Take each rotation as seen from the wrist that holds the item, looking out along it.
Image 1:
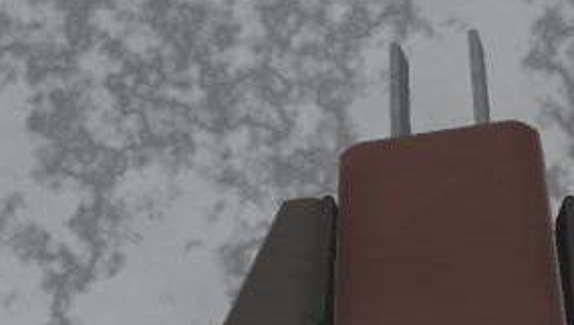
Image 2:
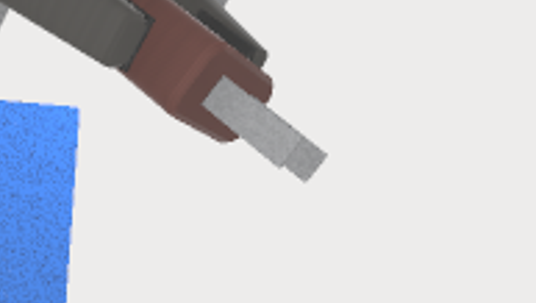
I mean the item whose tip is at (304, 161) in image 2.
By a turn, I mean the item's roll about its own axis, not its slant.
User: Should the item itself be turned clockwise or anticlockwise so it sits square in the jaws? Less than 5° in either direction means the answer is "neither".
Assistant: Clockwise

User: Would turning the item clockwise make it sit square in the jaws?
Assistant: Yes
